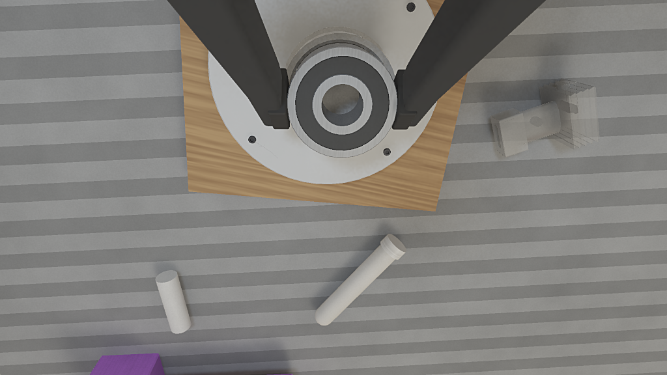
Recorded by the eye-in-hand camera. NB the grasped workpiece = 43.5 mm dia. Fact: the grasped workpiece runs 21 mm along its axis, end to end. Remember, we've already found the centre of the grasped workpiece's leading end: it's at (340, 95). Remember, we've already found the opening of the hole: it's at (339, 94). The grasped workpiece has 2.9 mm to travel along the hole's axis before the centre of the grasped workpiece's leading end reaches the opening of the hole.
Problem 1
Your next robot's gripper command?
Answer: It's lined up and straight, so slide it straight in.

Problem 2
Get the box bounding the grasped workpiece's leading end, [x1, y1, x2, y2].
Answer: [290, 43, 389, 142]

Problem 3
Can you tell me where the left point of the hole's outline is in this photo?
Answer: (291, 94)

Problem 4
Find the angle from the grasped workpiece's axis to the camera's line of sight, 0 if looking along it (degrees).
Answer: 11°

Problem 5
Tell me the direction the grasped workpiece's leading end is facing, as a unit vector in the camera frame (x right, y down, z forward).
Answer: [-0.03, -0.41, 0.91]

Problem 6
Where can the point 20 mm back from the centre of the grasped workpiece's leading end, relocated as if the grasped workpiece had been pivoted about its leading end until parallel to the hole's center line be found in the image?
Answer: (342, 104)

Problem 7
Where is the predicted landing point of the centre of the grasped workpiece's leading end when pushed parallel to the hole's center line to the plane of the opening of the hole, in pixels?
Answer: (339, 94)
